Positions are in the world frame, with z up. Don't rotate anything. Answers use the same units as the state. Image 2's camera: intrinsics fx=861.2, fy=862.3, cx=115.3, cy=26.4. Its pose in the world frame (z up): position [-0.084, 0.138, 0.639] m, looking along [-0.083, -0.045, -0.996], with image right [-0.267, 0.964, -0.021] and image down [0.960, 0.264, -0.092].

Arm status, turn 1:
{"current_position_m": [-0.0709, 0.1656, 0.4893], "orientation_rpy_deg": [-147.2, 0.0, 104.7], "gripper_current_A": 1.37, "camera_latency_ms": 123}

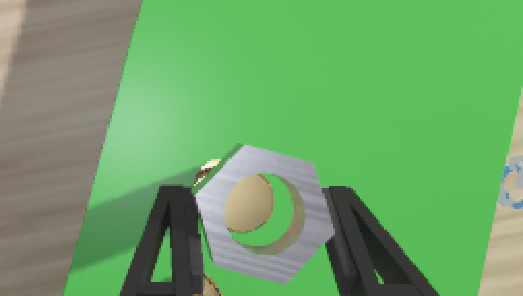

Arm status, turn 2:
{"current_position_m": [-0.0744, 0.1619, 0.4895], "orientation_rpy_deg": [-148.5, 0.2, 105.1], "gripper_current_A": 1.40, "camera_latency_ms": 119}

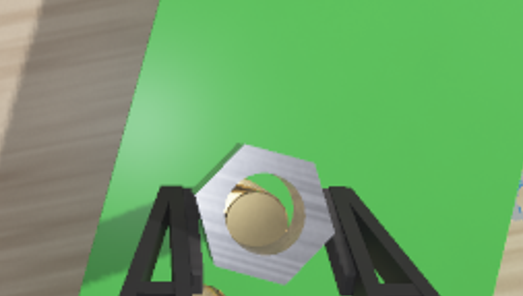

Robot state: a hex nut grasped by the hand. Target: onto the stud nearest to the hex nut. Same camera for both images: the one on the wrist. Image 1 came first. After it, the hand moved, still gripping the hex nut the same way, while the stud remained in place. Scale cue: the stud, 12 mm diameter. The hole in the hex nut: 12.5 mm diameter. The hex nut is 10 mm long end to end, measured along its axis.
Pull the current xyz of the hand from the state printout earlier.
[-0.0744, 0.1619, 0.4895]
